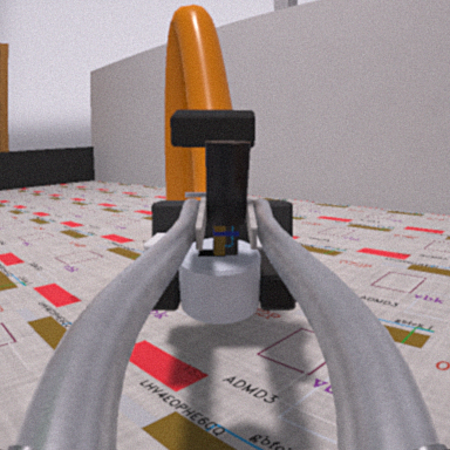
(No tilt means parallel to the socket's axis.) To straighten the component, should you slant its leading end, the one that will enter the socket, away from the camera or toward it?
away
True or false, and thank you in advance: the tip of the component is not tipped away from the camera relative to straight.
True
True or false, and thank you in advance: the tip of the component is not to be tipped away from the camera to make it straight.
False
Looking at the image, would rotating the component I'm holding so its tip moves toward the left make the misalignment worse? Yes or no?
Yes
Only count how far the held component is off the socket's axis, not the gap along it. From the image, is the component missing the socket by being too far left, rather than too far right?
No
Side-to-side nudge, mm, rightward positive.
-5.0 mm
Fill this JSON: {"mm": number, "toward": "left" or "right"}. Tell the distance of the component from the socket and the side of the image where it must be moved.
{"mm": 5.0, "toward": "left"}
